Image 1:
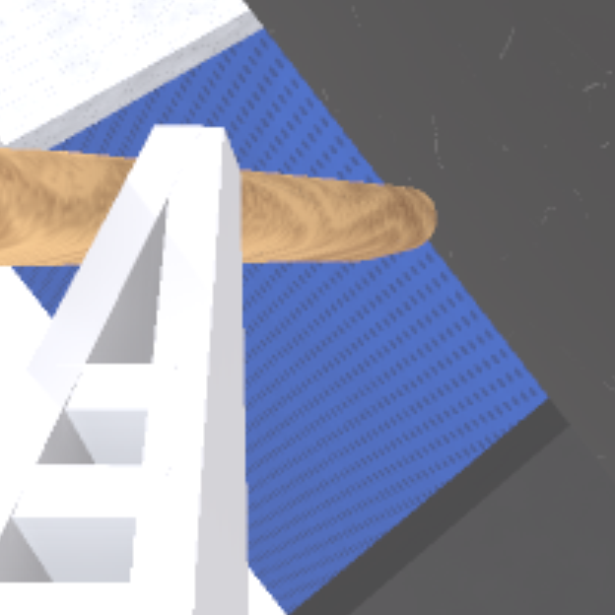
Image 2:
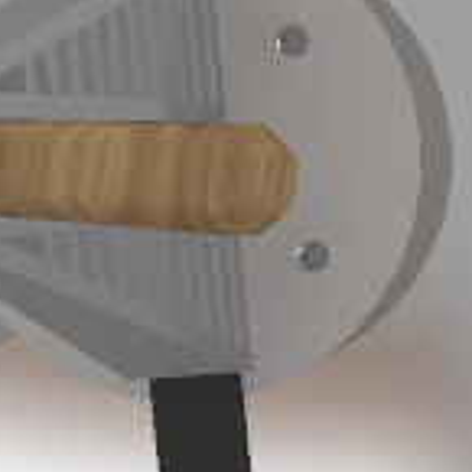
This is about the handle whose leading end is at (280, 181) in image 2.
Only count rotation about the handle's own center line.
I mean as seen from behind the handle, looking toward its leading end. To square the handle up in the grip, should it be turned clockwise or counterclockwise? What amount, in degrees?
13.8° clockwise
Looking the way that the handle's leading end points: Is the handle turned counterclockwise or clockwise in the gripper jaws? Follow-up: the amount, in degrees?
13.8° counterclockwise
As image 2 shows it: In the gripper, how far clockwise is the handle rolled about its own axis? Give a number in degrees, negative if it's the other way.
+13.8
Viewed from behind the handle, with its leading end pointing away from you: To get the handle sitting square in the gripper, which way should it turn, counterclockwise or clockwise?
clockwise
